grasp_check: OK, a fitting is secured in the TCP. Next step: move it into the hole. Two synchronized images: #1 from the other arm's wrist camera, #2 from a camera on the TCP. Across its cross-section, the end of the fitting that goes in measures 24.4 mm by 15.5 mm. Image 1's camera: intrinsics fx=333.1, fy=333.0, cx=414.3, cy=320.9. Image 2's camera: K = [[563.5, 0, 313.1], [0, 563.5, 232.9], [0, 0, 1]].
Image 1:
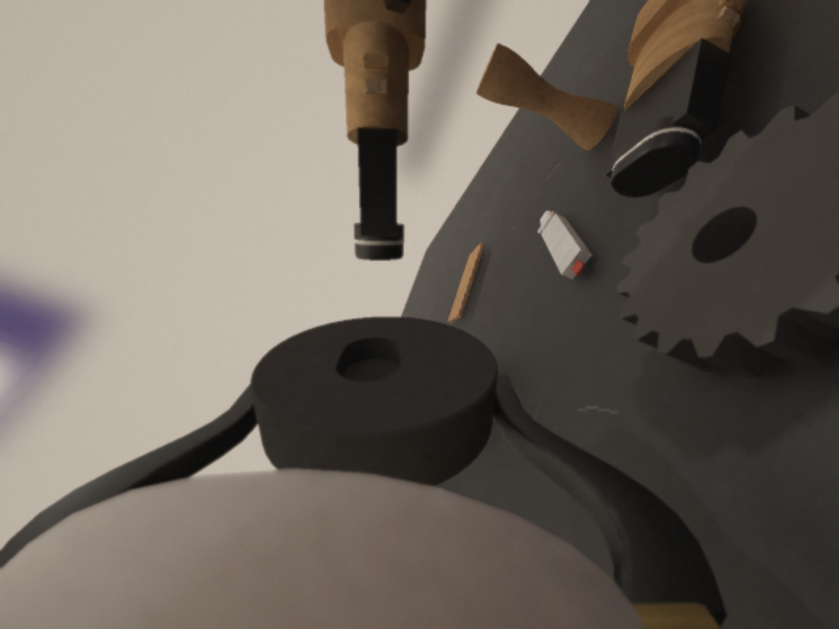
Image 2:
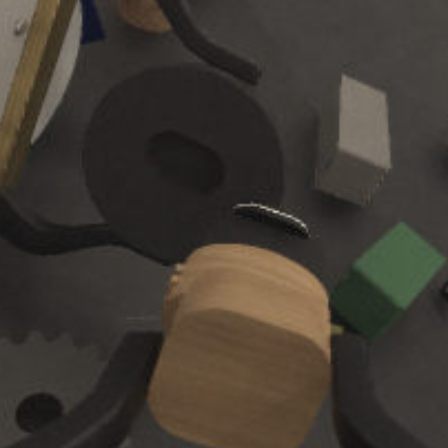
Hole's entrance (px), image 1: [370, 356]
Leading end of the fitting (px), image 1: [379, 255]
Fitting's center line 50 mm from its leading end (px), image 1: [376, 76]
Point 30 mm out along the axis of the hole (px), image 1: [364, 242]
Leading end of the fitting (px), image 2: [267, 230]
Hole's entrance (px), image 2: [184, 164]
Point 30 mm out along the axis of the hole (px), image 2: [156, 189]
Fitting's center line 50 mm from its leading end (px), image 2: [251, 322]
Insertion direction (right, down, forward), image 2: [0.02, -0.33, 0.94]
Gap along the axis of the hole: 0.022 m
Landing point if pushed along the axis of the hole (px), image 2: [274, 208]
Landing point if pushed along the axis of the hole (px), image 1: [381, 317]
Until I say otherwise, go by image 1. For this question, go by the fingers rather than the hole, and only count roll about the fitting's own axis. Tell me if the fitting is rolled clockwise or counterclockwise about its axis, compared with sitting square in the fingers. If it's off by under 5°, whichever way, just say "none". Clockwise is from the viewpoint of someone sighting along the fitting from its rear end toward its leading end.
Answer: Clockwise
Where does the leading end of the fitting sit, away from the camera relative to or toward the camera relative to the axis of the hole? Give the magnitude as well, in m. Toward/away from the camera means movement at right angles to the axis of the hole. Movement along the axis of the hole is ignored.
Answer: Away, 0.030 m
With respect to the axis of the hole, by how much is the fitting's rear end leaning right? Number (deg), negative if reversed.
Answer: +1
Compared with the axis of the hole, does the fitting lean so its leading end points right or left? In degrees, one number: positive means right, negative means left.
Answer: -1
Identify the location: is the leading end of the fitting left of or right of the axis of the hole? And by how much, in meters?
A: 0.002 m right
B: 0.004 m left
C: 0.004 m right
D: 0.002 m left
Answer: C
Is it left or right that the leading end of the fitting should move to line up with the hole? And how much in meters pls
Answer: Left, 0.004 m
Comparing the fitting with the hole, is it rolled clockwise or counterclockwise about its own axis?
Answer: Counterclockwise
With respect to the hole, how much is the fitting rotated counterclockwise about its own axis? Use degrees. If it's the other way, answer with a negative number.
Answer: +5
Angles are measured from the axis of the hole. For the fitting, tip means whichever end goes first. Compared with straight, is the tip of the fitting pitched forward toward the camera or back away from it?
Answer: The tip is pitched forward toward the camera.
